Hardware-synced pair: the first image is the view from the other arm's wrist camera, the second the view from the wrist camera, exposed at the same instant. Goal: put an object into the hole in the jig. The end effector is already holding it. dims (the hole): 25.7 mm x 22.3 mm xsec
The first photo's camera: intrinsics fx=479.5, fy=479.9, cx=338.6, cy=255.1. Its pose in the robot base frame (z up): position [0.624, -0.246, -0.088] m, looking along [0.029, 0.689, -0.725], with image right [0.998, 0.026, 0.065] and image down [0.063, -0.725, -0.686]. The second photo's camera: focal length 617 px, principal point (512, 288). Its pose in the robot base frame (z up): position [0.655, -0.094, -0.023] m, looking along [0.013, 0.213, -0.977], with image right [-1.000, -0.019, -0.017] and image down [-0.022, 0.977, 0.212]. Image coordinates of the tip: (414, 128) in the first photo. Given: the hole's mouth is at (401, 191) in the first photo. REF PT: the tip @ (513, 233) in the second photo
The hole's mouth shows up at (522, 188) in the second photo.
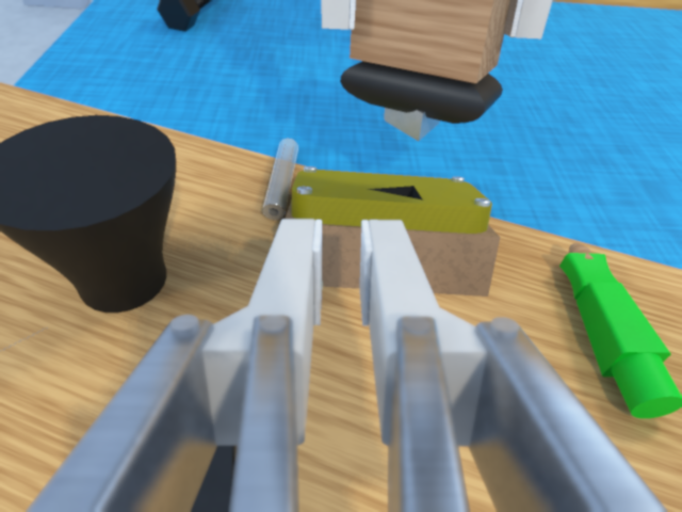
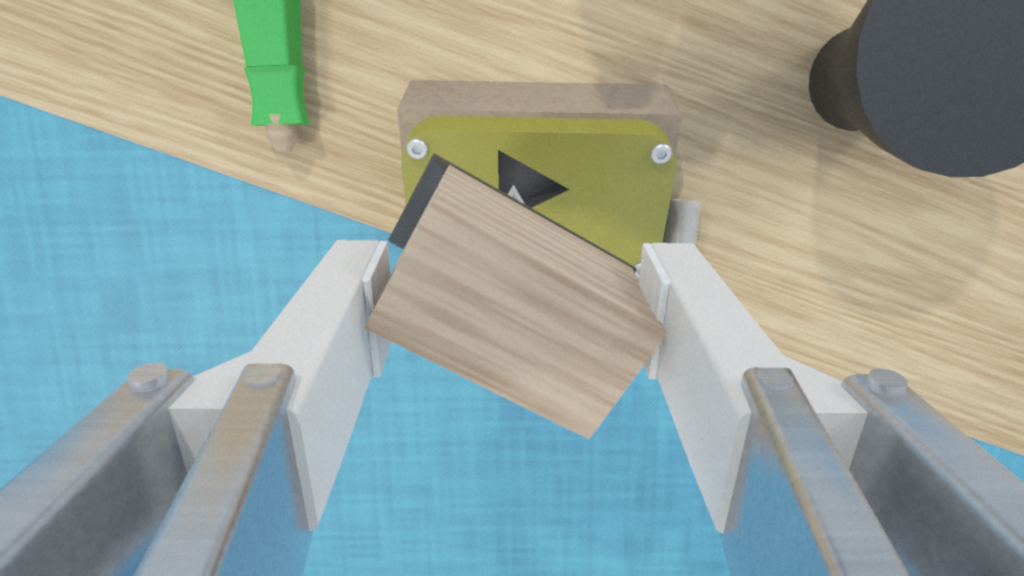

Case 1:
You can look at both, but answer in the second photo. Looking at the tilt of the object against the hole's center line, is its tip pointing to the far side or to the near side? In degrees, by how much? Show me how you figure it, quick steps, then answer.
Tip at (513, 233)
50 mm back along its center line: (515, 306)
If it were straight, that would be at (508, 360)
The difference has a component of 48.5 px to the near side
At about 3.64 px/mm, that's 48.5 / 3.64 = 13.3 mm
Its rear end leans asin(13.3 / 50) = 15° that way, so its tip points to the far side
Answer: far side, 15°
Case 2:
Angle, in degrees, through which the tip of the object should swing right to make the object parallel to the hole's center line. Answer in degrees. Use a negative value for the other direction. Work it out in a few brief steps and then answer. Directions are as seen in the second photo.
Tip at (513, 233)
50 mm back along its center line: (515, 306)
If it were straight, that would be at (508, 360)
The difference has a component of 5.8 px right
At about 4.86 px/mm, that's 5.8 / 4.86 = 1.2 mm
Its rear end leans asin(1.2 / 50) = 1° that way, so its tip points left
Answer: 1
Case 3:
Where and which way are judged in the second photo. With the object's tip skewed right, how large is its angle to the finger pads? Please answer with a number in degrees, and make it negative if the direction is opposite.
0
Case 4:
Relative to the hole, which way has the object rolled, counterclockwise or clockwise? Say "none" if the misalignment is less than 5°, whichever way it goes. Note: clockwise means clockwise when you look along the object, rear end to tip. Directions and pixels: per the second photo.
clockwise
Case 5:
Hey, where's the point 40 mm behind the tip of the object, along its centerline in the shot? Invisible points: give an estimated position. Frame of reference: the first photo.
(429, 21)
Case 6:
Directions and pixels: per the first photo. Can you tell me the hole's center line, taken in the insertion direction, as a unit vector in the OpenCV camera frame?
[-0.07, 0.93, 0.37]
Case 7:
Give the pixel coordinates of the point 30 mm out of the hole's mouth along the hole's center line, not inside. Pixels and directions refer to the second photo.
(521, 241)
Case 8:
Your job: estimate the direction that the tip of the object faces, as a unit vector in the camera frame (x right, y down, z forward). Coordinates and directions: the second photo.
[-0.01, -0.37, 0.93]
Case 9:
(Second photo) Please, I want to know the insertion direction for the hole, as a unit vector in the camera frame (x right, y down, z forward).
[0.02, -0.61, 0.80]
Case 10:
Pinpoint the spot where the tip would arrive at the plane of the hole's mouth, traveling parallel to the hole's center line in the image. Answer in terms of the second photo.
(515, 187)
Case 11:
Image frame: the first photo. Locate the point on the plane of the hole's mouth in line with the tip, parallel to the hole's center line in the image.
(406, 191)
